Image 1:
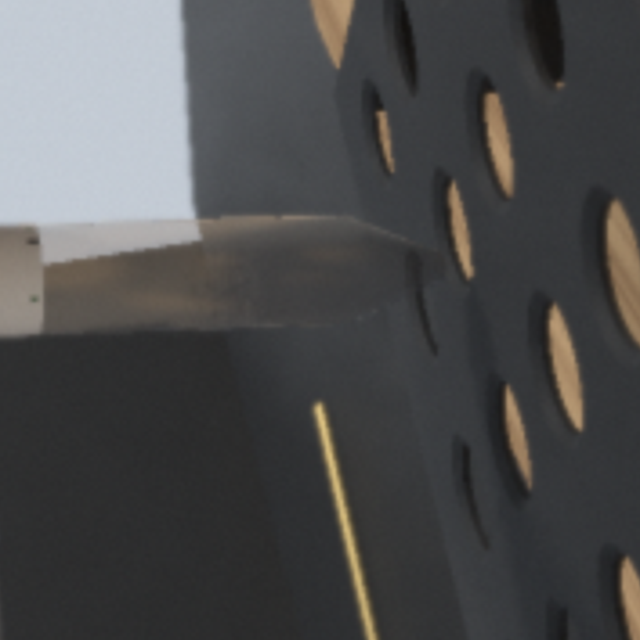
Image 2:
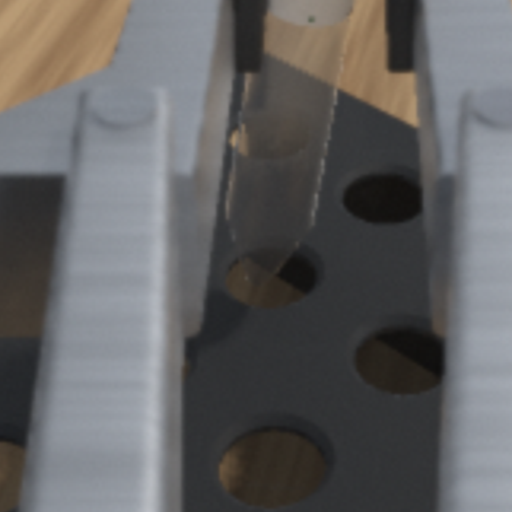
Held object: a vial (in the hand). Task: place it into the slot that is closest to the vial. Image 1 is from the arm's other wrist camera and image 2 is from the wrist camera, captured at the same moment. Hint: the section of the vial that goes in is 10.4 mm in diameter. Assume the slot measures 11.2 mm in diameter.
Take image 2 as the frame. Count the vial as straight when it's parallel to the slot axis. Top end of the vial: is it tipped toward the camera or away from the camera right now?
toward

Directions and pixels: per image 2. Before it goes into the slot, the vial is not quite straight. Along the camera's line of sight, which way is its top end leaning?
Toward the camera

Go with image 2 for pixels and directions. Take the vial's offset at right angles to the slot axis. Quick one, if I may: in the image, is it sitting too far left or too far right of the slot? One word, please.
left

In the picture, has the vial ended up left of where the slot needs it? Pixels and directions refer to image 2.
Yes

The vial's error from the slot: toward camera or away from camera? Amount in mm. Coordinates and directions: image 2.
Toward camera, 4 mm.

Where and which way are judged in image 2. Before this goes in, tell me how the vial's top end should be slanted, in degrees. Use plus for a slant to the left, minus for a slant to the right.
+9°

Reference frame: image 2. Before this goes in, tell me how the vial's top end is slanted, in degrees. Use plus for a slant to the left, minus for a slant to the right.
-9°
